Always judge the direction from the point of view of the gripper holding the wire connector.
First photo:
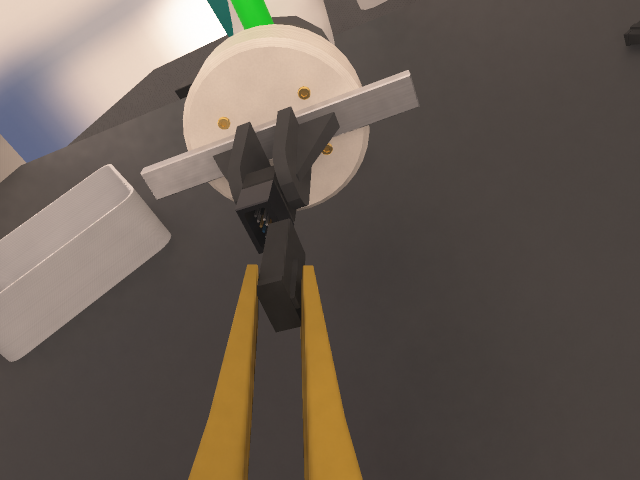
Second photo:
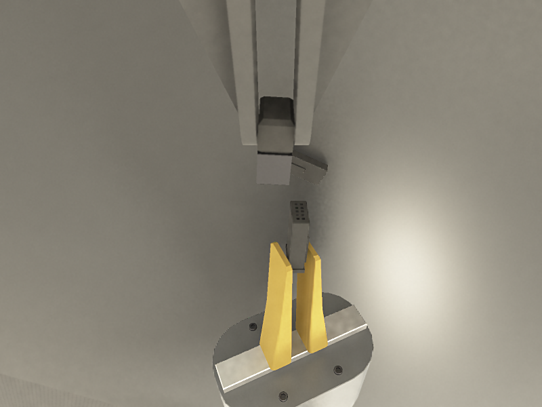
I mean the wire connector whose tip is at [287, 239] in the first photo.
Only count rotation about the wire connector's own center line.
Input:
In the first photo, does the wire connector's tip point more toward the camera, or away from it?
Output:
away

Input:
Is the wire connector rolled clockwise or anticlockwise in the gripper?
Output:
anticlockwise
